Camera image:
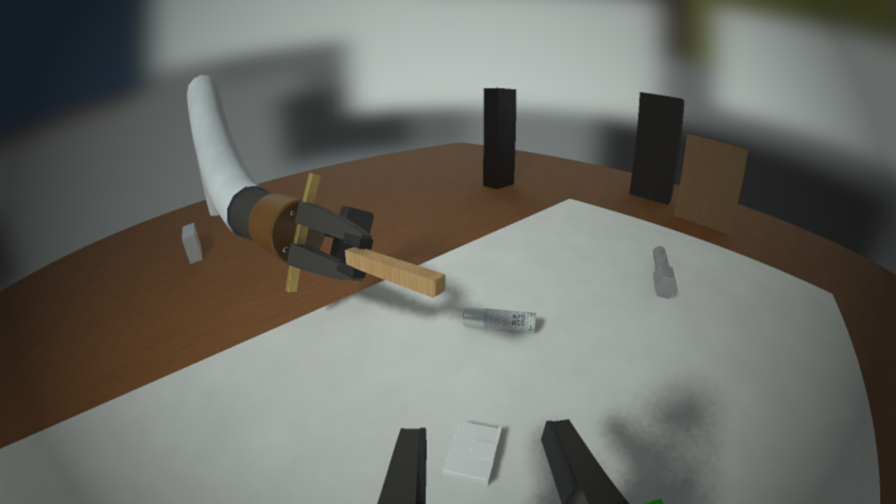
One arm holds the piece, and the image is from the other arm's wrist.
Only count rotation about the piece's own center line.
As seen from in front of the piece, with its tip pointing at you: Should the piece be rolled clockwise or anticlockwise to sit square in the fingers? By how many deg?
20.5 degrees clockwise

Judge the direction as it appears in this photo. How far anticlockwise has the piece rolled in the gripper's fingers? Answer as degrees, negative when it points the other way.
20.5

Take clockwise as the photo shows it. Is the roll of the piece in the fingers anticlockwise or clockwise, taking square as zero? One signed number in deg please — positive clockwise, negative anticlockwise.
-20.5

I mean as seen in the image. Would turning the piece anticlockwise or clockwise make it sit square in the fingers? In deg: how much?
20.5 degrees clockwise
